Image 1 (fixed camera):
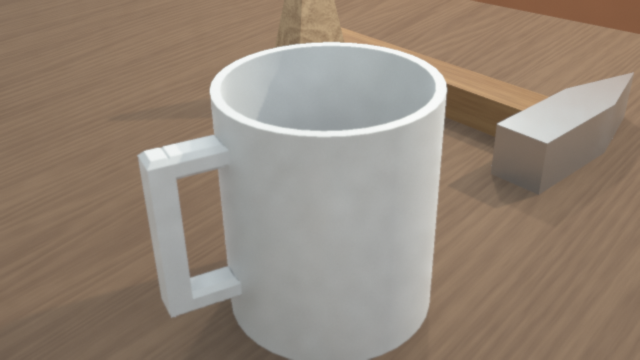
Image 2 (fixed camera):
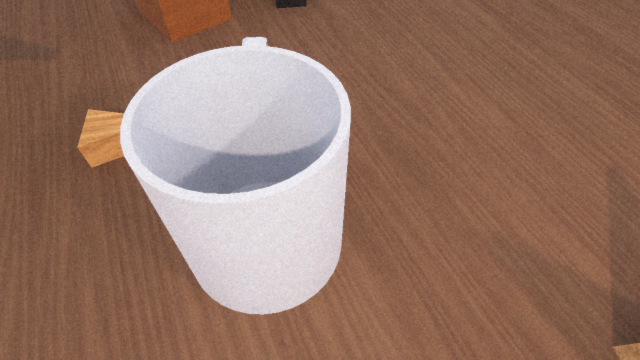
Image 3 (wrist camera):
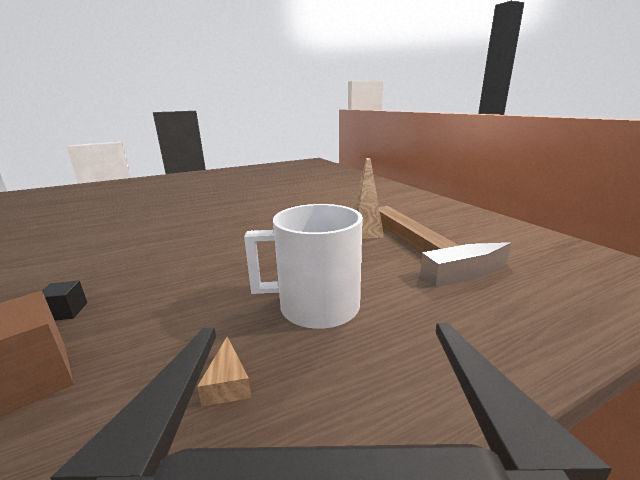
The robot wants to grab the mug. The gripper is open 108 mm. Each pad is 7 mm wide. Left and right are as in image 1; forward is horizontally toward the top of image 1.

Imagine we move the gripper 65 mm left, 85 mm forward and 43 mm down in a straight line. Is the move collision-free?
Yes.
